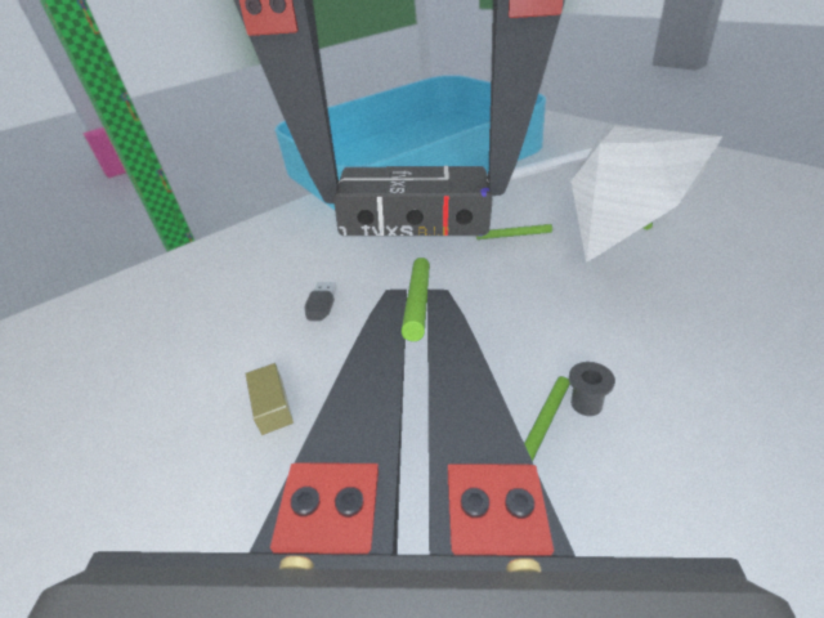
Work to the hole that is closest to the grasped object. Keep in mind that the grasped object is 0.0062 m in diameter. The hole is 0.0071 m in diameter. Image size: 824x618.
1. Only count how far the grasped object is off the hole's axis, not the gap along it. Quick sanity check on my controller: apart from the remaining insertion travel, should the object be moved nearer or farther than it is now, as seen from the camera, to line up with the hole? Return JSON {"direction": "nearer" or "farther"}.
{"direction": "nearer"}
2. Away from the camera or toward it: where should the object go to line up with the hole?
Toward it
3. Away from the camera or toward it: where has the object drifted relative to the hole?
Away from it
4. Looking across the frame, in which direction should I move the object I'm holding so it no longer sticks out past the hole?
To the left.
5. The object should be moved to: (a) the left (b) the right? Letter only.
a
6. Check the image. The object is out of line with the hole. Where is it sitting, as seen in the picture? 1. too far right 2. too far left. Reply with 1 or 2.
1
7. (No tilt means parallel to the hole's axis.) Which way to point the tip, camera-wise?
Toward the camera.
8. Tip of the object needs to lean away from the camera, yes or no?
No
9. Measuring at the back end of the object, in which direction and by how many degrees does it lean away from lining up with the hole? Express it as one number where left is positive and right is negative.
+3°
